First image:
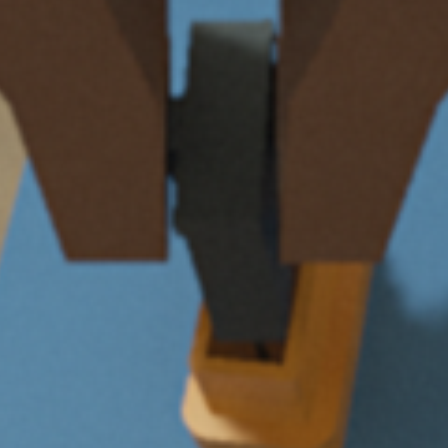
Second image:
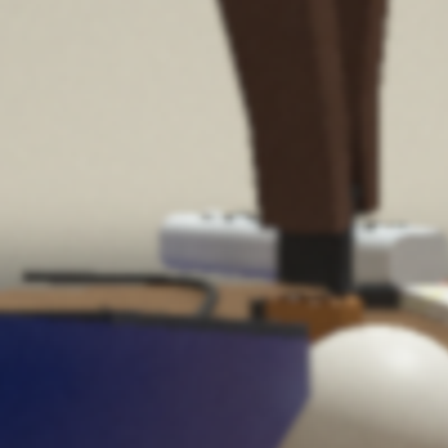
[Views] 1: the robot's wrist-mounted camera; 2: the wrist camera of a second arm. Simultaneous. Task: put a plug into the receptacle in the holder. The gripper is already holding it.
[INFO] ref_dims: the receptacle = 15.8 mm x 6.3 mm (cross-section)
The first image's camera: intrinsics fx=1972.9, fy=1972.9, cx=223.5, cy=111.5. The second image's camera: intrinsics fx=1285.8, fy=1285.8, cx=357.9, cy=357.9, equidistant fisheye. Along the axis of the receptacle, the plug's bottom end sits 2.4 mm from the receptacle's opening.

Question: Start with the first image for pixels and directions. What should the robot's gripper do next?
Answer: Turn the plug 7° clockwise, as seen from its upper end. Then slide it straight in.
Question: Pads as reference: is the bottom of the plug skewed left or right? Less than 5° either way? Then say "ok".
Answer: right
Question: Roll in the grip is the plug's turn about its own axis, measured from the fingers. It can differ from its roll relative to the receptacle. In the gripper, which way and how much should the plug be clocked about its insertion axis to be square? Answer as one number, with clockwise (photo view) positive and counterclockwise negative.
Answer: -4°
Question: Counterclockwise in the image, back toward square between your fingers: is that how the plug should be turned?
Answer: Yes
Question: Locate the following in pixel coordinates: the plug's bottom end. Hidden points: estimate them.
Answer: (257, 255)
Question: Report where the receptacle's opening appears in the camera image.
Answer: (261, 269)
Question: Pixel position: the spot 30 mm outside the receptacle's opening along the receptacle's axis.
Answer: (197, 71)
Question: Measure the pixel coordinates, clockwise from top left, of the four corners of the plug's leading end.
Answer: (229, 172), (297, 172), (287, 343), (216, 342)
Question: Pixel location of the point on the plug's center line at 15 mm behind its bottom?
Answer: (233, 158)
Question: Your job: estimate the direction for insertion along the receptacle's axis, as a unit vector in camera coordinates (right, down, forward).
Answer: [0.16, 0.51, 0.85]
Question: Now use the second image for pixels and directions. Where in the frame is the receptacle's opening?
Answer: (313, 298)
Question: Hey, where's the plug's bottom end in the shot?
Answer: (314, 286)
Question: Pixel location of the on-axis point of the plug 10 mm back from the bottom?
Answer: (315, 237)
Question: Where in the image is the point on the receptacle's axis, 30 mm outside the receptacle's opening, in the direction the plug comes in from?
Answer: (315, 148)
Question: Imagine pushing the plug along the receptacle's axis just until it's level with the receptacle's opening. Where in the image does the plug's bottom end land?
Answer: (314, 298)
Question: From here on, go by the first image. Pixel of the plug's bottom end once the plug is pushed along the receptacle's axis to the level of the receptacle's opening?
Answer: (262, 268)
